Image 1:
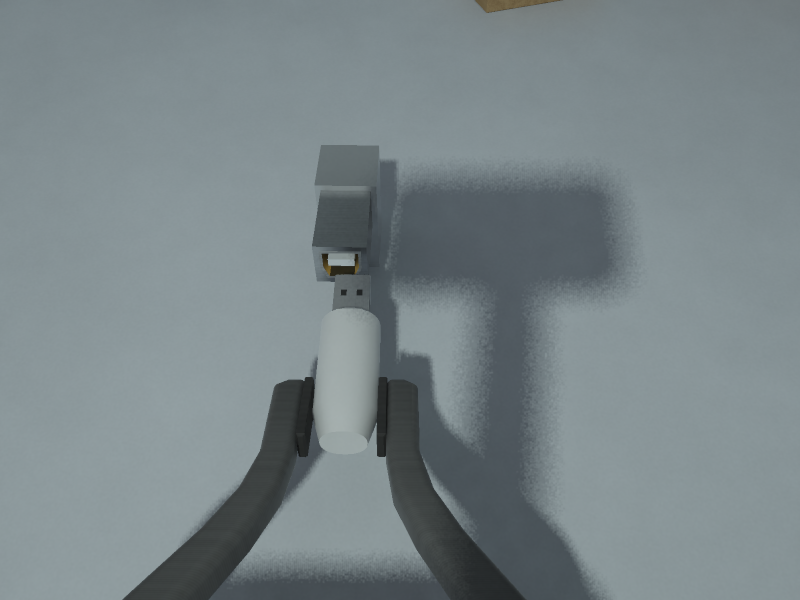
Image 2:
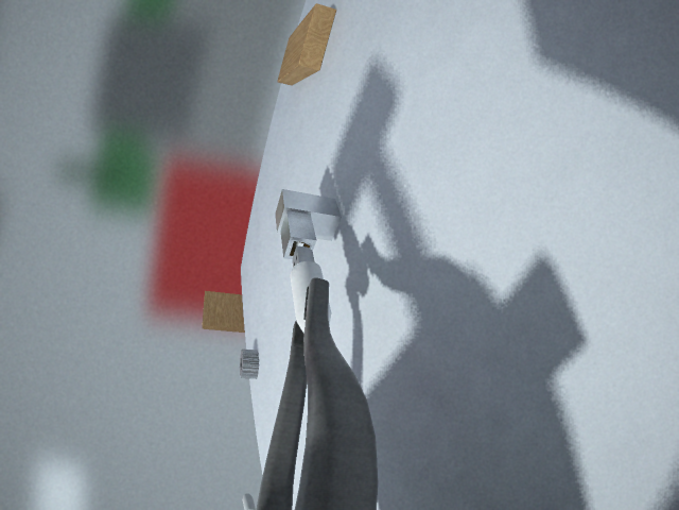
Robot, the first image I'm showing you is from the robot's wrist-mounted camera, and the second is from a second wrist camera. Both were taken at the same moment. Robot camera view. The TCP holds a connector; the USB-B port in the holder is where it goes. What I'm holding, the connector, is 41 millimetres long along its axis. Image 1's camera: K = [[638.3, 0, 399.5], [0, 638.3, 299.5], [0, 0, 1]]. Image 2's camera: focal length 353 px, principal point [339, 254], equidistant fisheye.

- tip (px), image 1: [353, 284]
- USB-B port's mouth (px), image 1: [340, 265]
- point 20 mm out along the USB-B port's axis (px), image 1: [333, 330]
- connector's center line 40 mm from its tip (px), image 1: [343, 437]
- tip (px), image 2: [302, 253]
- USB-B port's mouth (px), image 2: [299, 249]
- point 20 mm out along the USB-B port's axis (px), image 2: [305, 281]
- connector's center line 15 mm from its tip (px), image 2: [306, 277]
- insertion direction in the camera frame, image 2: [-0.20, -0.66, 0.73]
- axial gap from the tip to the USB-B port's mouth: 7.0 mm
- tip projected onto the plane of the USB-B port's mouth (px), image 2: [300, 243]
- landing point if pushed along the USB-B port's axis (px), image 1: [355, 263]
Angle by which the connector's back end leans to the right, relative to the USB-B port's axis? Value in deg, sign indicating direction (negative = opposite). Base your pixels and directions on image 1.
1
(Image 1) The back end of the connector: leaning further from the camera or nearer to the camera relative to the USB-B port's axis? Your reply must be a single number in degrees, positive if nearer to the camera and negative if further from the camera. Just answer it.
1
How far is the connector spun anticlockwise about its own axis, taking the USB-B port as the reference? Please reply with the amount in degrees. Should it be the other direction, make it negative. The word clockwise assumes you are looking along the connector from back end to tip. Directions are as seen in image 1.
0
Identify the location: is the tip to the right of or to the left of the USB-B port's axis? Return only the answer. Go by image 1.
right
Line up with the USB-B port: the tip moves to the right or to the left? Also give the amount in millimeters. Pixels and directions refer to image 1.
left, 3.5 mm
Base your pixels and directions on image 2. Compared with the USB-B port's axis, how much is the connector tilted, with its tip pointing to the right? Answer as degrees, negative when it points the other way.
0
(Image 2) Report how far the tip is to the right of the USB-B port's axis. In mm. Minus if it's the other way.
0.8
